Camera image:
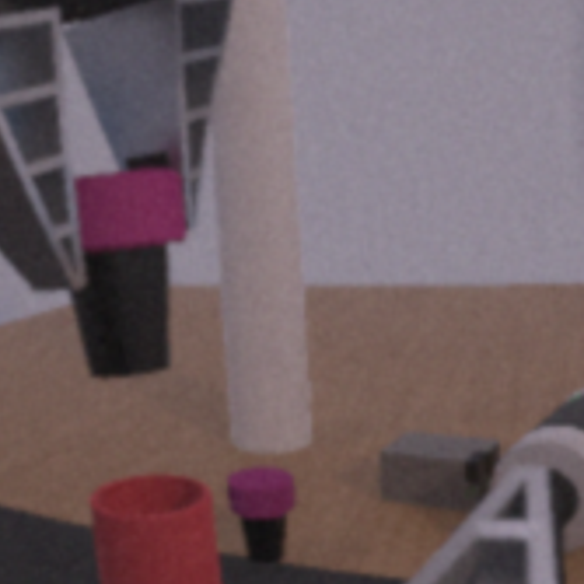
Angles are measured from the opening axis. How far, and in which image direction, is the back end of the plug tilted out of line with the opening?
4° to the left

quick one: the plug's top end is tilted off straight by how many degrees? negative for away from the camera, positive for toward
-5°

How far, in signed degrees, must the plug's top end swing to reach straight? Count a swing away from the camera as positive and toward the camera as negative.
-5°

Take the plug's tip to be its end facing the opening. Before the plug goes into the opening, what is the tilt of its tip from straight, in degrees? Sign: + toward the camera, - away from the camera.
+5°

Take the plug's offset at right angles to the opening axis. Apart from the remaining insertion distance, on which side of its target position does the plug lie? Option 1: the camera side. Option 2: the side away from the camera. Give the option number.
2

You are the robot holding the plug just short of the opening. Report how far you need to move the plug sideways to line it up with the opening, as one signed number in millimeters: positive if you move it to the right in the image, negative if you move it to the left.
+1.8 mm
